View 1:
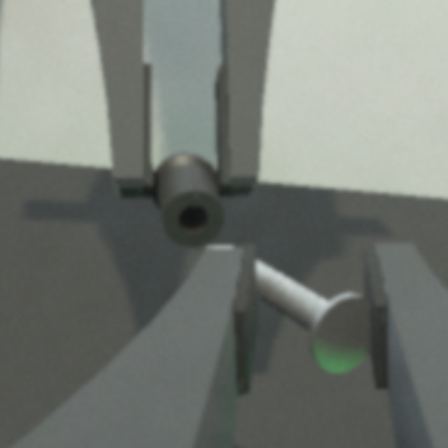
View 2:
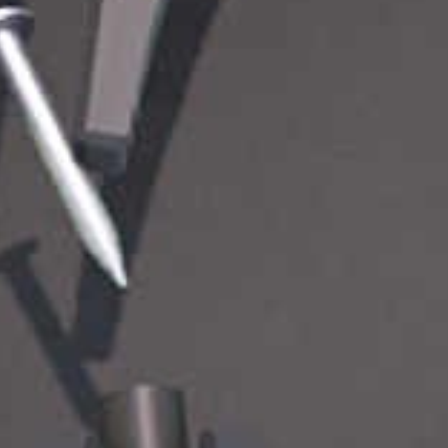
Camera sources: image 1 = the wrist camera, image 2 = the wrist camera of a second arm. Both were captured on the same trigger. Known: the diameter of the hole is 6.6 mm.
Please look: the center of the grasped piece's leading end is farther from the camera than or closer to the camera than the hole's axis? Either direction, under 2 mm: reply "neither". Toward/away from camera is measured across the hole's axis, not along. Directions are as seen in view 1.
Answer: neither

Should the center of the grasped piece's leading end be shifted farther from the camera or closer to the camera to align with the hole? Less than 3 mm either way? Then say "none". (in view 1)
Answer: none
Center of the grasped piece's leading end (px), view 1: [207, 248]
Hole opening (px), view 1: [193, 219]
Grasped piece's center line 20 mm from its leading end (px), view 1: [255, 278]
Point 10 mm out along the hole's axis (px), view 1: [197, 237]
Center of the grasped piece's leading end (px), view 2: [124, 286]
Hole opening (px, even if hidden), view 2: [141, 397]
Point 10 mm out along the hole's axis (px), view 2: [135, 337]
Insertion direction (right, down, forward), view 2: [0.11, 0.95, -0.29]
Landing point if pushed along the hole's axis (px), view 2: [134, 396]
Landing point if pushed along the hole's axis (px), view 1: [198, 214]

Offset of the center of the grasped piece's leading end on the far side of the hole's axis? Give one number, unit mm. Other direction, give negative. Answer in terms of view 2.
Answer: -1.1

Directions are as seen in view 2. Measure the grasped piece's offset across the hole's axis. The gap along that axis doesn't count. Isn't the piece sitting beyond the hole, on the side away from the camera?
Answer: No
